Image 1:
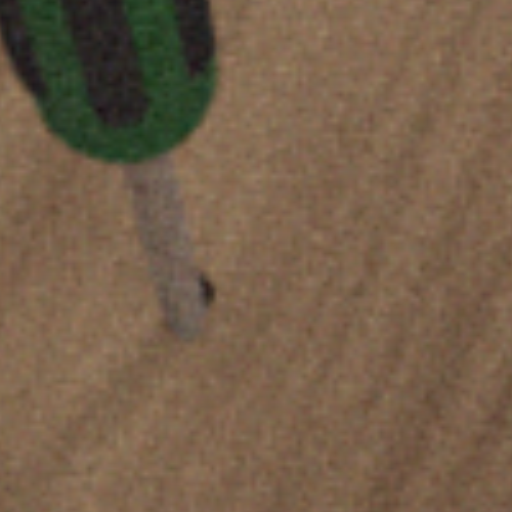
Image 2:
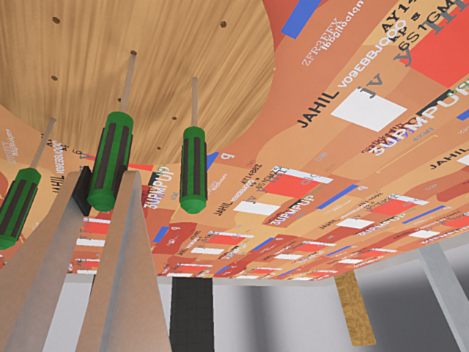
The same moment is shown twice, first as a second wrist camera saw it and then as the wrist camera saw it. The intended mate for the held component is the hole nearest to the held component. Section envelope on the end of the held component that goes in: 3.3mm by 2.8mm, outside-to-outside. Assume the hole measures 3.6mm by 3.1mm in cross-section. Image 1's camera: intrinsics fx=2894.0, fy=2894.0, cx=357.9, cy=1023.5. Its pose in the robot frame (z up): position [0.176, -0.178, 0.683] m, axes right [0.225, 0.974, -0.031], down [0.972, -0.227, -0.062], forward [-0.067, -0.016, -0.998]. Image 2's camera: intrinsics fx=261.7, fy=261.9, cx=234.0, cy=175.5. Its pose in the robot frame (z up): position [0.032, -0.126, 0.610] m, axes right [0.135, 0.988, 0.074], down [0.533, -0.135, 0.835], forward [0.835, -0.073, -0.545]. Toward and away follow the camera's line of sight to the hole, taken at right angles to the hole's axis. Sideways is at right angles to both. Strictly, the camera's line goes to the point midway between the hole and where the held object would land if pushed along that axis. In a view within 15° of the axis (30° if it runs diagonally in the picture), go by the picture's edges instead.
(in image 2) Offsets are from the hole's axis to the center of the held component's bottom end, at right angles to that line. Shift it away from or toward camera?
Toward

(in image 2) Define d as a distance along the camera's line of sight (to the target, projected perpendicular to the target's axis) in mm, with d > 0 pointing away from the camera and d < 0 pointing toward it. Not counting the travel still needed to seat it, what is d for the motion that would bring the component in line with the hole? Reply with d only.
-2

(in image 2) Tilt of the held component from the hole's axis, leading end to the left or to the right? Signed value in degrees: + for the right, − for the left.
-1

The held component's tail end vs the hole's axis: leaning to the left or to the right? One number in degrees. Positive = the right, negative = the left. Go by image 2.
1
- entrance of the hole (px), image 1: [193, 293]
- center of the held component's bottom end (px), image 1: [186, 320]
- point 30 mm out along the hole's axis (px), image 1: [152, 145]
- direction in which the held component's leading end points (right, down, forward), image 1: [0.02, 0.06, 1.00]
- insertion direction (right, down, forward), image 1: [0.03, 0.06, 1.00]
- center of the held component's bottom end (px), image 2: [133, 56]
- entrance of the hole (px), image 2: [133, 53]
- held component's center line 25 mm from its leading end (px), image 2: [127, 86]
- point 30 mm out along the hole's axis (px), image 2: [125, 89]
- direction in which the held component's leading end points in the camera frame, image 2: [-0.09, -0.84, 0.54]
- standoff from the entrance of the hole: 0 mm
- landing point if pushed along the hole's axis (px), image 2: [133, 56]
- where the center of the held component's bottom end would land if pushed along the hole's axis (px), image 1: [187, 321]

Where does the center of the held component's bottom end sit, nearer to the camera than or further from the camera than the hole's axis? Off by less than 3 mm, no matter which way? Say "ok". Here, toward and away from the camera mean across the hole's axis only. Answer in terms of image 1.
ok

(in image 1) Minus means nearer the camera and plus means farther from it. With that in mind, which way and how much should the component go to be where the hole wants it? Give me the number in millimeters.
+2 mm
